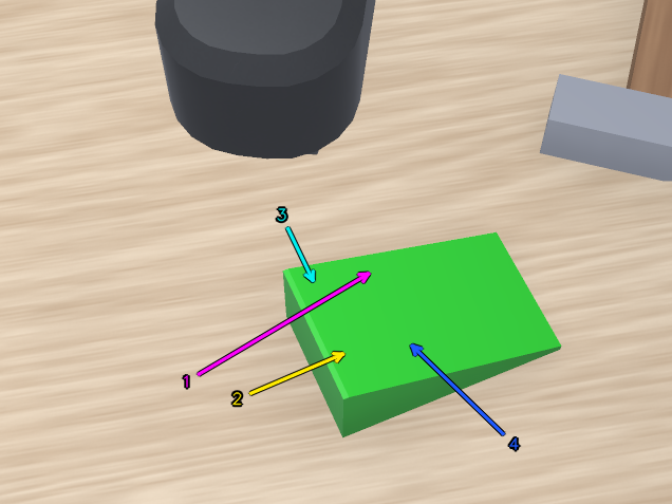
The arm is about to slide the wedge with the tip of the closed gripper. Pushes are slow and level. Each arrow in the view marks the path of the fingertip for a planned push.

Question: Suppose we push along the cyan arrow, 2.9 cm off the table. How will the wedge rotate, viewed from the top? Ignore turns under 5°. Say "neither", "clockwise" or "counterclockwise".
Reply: counterclockwise
